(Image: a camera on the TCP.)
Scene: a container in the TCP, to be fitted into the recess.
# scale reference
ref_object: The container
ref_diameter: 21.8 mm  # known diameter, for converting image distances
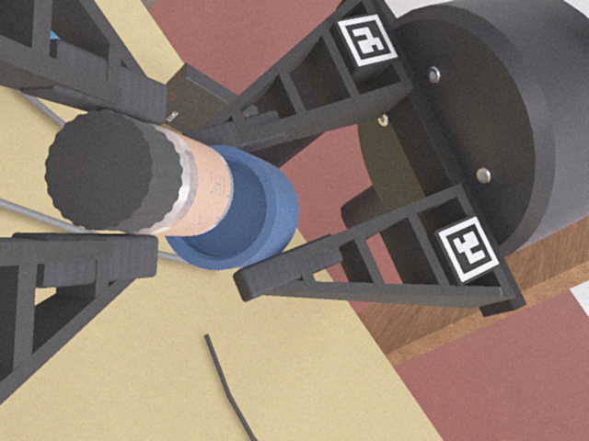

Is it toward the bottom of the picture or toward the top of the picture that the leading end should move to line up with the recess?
down
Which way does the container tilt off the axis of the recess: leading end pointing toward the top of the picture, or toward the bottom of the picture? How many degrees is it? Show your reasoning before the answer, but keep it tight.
Leading end at (192,189)
30 mm back along its center line: (127,176)
If it were straight, that would be at (127,176)
The difference has a component of 0.0 px toward the bottom of the picture
At about 5.35 px/mm, that's 0.0 / 5.35 = 0.0 mm
Its rear end leans asin(0.0 / 30) = 0° that way
So: 0°
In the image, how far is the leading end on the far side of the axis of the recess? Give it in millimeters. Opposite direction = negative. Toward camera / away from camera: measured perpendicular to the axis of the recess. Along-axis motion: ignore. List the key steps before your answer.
Leading end at (192,189), recess at (215,207)
Gap along the axis ≈ 6.0 mm
Pushed straight in, it lands at (202,191)
Its miss has a component of 16.2 px to the far side
Scale that way ≈ 3.82 px/mm
Offset = 16.2 / 3.82 = 4.2 mm
So: +4.2
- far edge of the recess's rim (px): (171,199)
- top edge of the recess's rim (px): (224,159)
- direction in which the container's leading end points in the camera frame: [0.24, 0.04, 0.97]
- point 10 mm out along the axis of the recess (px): (200,205)
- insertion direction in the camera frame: [0.24, 0.04, 0.97]
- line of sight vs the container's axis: 24°
